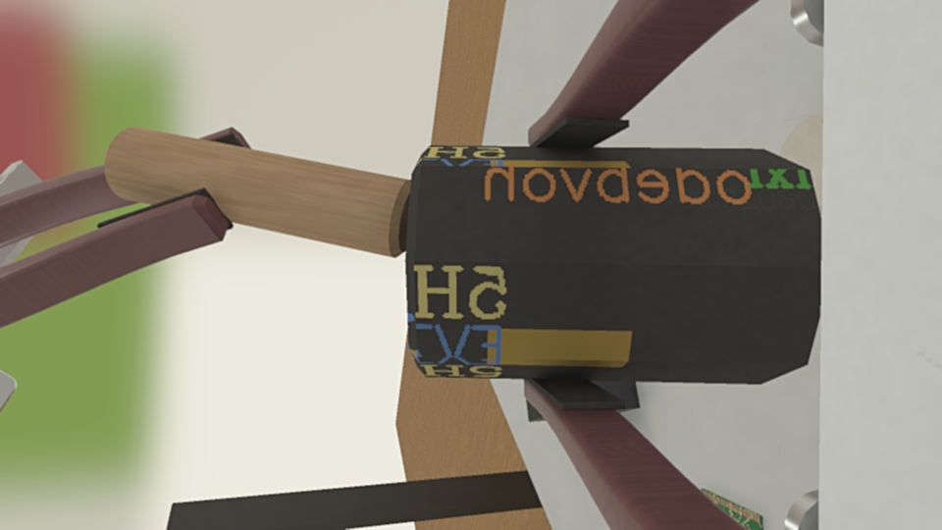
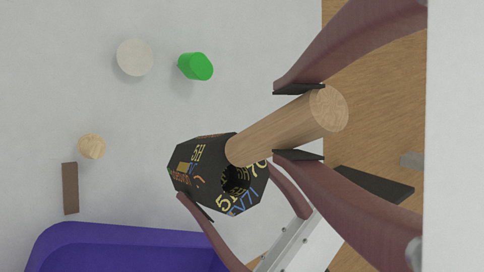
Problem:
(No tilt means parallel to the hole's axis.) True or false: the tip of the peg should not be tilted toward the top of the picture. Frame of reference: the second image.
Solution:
False

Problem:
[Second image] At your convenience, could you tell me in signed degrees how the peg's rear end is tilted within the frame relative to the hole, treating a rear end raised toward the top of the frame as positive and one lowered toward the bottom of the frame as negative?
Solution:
+13.5°

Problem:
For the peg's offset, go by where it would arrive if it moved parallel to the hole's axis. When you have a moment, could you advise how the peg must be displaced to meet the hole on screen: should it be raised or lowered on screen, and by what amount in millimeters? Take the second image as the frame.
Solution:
Lowered, 19.0 mm

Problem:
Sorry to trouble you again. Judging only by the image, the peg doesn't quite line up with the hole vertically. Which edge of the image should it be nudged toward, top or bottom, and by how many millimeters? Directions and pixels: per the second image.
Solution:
Bottom, 19.0 mm

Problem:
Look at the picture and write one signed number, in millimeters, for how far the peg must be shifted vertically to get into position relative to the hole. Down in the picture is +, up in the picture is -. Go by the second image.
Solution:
+19.0 mm
